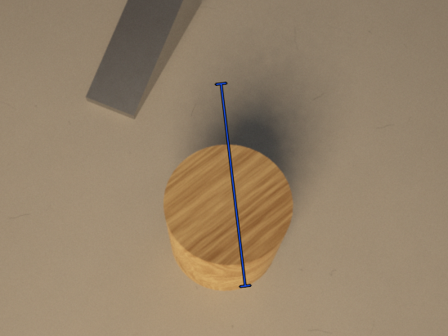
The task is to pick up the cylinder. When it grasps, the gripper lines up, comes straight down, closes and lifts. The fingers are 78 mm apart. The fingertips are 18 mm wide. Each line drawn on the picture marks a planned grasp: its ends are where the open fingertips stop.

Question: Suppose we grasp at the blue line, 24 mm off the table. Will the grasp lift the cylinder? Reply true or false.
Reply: true
